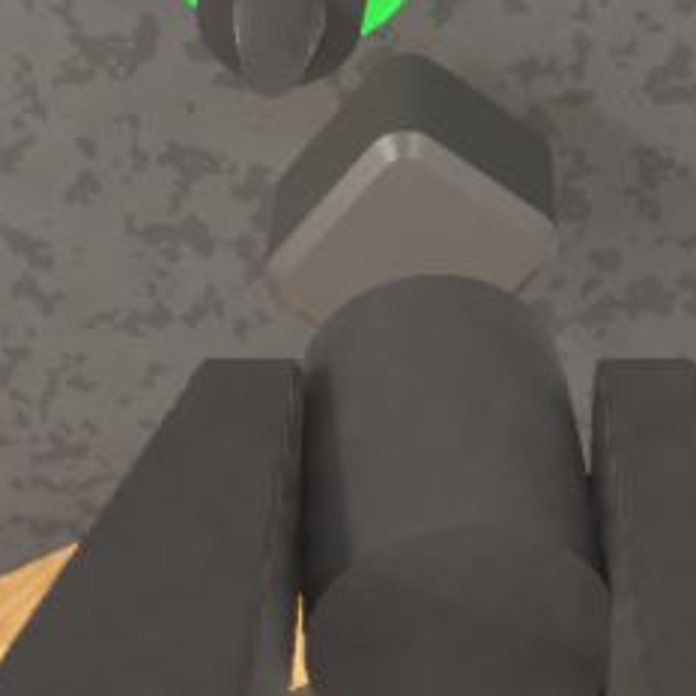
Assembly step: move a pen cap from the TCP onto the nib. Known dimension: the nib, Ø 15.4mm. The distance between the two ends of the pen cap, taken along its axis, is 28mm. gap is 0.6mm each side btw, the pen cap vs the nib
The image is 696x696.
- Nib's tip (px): (270, 71)
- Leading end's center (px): (431, 382)
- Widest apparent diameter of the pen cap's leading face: 265 px
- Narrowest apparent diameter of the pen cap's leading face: 211 px
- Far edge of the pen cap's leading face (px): (420, 485)
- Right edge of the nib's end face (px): (299, 73)
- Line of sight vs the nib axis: 29 degrees
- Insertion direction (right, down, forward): [0.00, -0.55, 0.83]
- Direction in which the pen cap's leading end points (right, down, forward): [-0.08, -0.54, 0.84]

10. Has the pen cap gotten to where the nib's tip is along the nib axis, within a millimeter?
No
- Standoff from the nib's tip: 14.8 mm
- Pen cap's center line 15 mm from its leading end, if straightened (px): (429, 515)
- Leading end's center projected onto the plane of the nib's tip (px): (432, 272)

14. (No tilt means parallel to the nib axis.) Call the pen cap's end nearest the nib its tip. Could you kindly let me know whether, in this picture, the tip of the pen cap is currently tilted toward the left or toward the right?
The tip is tilted toward the left.

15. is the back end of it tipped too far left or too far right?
right

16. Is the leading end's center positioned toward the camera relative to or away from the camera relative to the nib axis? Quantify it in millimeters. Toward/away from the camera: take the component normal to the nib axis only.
17.8 mm away

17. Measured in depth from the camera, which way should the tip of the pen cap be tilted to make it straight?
Toward the camera

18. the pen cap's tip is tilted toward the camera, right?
no
